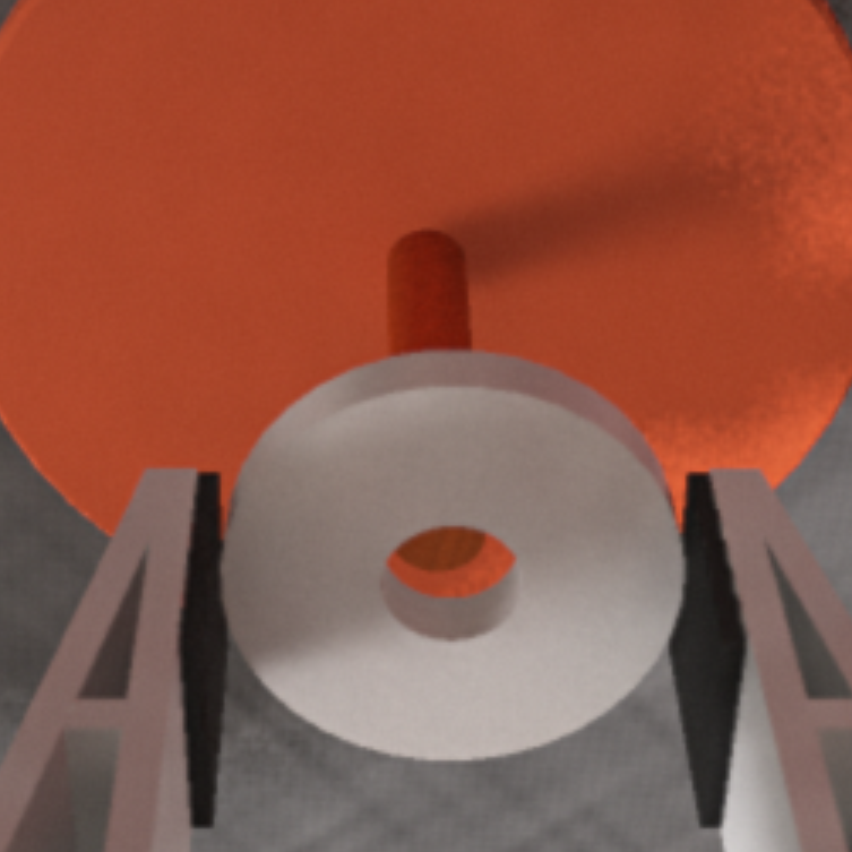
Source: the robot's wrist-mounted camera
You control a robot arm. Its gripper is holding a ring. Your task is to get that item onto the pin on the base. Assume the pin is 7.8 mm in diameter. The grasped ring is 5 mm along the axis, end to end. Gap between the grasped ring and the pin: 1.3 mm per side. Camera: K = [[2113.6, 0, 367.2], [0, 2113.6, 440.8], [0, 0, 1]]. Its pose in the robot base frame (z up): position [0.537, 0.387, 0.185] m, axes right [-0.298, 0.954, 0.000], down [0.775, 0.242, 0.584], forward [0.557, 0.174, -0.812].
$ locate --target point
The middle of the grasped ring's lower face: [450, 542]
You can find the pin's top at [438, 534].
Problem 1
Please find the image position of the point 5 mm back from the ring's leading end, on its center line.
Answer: [451, 582]

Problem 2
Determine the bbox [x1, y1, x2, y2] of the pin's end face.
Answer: [391, 497, 485, 571]

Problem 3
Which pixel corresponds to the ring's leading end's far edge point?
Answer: [458, 715]

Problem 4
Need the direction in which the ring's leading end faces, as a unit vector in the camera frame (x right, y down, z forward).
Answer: [0.01, -0.54, 0.84]

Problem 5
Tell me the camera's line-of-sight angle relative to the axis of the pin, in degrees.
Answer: 38

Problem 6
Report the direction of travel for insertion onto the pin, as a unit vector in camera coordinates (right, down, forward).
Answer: [0.00, -0.58, 0.81]

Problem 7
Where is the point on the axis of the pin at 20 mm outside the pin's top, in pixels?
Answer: [445, 703]

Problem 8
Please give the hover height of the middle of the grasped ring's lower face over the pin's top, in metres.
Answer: 0.0112

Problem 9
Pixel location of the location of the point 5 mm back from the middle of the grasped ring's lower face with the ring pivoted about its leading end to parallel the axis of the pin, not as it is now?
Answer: [452, 585]

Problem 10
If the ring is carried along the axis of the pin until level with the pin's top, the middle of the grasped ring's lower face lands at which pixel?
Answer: [445, 454]

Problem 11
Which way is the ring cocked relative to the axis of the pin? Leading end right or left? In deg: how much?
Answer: 1 degree right

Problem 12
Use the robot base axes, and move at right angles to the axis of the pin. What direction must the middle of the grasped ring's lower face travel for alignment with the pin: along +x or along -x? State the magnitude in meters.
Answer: 0.0079 m +x

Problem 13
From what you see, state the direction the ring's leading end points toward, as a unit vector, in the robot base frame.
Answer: [0.05, 0.03, -1.00]

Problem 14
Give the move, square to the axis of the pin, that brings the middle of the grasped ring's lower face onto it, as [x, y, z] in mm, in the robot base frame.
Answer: [7.9, 2.0, 0.0]

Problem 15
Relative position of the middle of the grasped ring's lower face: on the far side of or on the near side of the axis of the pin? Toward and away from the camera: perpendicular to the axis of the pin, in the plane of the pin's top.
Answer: near side

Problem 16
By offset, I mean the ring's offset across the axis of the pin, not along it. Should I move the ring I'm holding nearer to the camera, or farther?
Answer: I should move it farther.

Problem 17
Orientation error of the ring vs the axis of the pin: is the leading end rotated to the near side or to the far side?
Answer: far side

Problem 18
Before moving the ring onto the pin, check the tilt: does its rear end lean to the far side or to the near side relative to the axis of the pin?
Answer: near side

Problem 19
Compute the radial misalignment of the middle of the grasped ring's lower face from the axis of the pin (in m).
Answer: 0.0081
